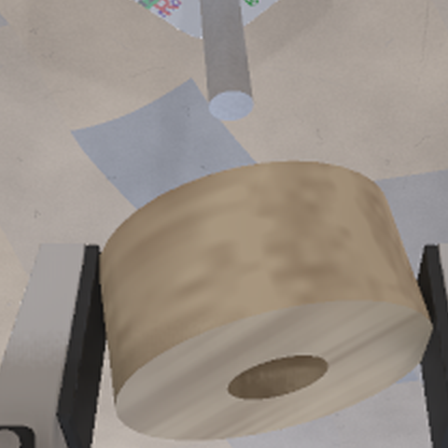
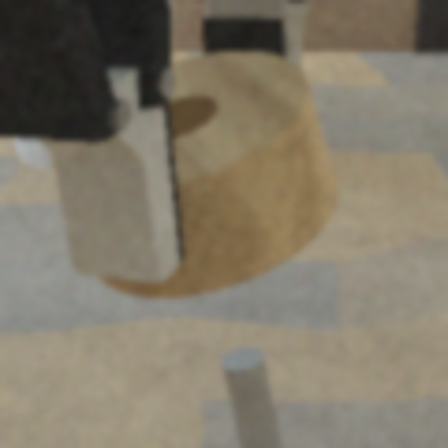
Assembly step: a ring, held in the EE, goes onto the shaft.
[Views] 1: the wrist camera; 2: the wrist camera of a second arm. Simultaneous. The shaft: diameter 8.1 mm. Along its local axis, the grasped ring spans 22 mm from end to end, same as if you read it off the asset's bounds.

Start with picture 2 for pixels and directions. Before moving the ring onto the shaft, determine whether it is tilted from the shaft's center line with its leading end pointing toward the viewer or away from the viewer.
Away
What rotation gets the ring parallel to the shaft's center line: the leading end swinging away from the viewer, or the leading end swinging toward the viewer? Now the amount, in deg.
4° toward
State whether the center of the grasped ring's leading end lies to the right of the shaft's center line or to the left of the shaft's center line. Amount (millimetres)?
0 mm
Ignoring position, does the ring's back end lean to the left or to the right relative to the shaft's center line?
Left
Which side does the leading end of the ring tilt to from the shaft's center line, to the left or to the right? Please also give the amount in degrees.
6° right
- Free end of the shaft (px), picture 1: x=231, y=106
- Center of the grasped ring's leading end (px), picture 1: x=247, y=245
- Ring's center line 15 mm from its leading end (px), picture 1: x=268, y=334
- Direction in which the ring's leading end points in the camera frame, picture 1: [-0.22, -0.76, 0.62]
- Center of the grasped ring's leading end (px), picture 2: x=212, y=221
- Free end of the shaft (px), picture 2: x=242, y=358
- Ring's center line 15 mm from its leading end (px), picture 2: x=188, y=150
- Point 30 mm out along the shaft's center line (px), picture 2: x=212, y=217
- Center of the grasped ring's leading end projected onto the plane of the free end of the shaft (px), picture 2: x=241, y=358
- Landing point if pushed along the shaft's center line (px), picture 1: x=231, y=106
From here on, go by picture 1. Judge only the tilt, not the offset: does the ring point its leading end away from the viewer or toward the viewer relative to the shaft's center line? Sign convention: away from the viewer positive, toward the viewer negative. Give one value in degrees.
-4
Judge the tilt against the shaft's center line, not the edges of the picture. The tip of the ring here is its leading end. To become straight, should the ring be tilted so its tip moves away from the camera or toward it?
It should be tilted so its tip moves away from the camera.
